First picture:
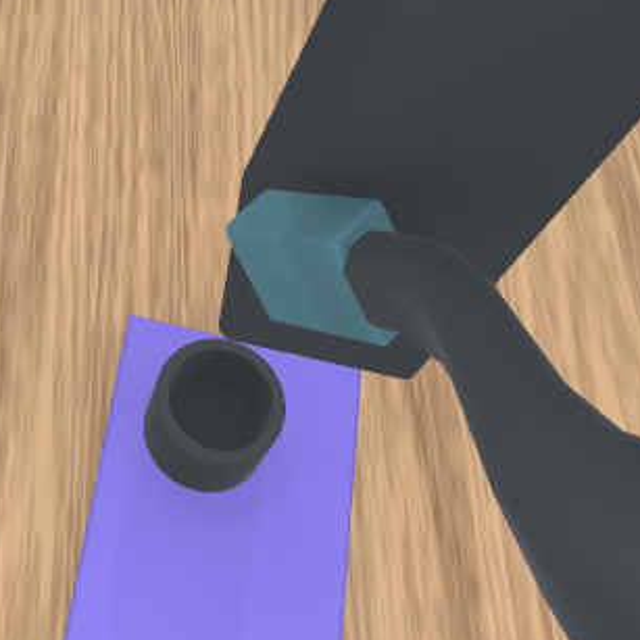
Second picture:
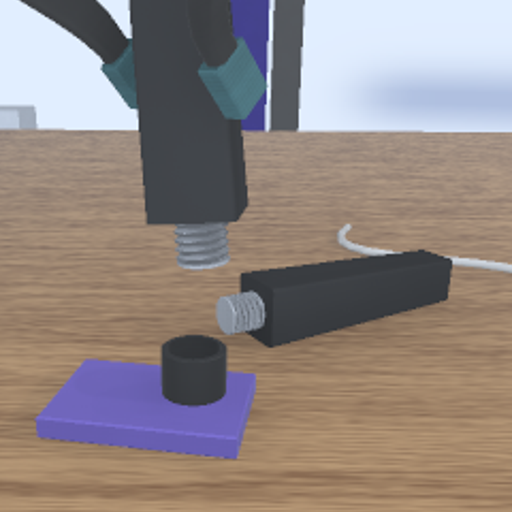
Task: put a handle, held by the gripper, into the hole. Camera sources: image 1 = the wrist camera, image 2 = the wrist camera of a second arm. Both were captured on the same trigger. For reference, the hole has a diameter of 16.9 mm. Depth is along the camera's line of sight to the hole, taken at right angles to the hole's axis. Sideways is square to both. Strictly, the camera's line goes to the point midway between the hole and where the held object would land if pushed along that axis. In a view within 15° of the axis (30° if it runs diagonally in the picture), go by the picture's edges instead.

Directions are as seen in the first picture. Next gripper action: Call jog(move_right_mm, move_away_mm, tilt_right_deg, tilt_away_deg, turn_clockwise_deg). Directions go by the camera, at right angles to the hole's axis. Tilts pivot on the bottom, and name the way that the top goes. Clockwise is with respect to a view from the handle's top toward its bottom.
jog(-3.7, -5.8, -1, 5, 0)
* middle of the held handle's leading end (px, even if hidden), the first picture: (302,305)
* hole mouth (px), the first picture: (221,399)
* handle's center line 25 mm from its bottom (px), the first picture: (347,234)
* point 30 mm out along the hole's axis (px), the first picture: (261,323)
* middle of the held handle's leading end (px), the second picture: (203,262)
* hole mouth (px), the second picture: (193,347)
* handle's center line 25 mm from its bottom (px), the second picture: (196,175)
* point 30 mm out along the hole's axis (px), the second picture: (193,256)
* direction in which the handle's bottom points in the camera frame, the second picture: [0.08, 0.93, 0.35]
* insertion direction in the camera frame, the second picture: [0.00, 0.92, 0.38]
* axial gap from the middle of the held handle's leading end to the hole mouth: 29.9 mm
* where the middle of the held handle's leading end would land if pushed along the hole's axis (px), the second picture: (203,355)
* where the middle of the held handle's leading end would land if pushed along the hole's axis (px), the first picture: (257,382)
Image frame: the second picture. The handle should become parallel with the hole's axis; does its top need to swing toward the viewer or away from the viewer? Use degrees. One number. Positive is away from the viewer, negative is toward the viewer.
-1.8
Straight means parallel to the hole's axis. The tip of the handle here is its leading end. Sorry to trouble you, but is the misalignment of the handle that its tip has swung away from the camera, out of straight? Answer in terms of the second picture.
No
